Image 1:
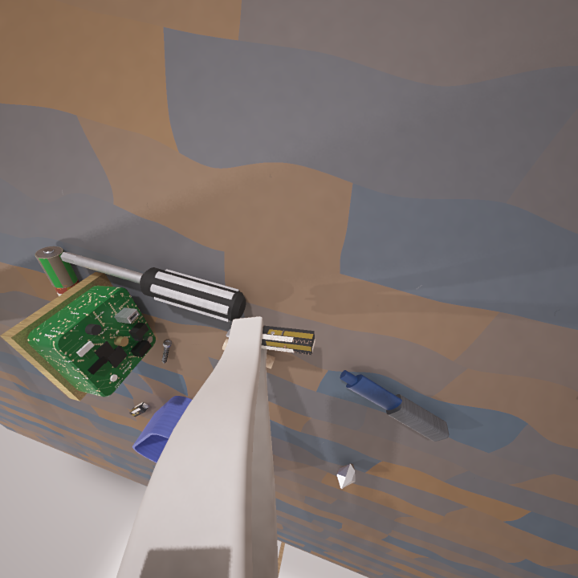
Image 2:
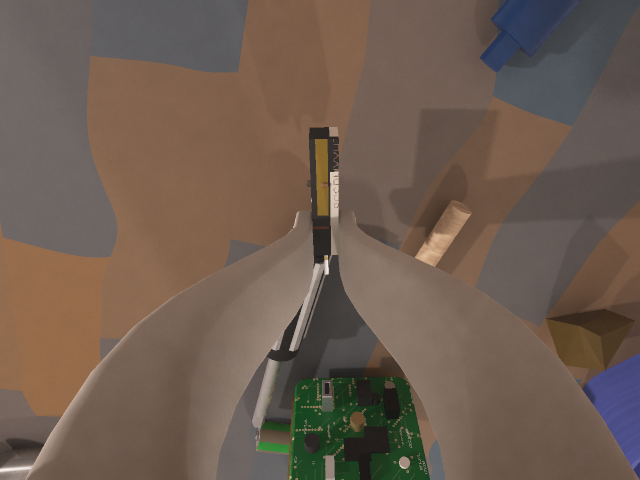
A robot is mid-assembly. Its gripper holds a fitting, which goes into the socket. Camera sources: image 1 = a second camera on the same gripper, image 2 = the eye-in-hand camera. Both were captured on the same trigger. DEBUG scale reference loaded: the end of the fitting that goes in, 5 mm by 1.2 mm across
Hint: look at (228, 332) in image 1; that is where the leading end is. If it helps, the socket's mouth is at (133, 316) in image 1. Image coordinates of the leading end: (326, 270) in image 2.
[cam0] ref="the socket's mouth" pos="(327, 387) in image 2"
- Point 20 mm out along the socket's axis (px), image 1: (160, 319)
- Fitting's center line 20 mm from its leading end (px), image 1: (262, 336)
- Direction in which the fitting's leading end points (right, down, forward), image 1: [-0.95, -0.06, 0.30]
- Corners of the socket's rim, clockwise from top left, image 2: (325, 382), (329, 382), (329, 393), (325, 393)
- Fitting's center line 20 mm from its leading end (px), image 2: (325, 217)
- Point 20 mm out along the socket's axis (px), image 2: (326, 356)
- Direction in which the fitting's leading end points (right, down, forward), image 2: [0.01, 0.83, 0.55]
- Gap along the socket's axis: 67 mm
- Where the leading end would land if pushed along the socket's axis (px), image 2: (327, 395)
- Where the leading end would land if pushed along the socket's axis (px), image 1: (129, 320)
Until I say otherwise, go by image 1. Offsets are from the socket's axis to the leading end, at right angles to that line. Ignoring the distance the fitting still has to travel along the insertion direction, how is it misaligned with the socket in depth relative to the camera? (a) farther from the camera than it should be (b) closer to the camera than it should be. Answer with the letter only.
b
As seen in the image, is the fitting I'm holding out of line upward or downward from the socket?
downward
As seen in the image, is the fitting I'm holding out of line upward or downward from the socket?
downward
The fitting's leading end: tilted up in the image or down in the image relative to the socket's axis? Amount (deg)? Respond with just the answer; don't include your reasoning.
0°
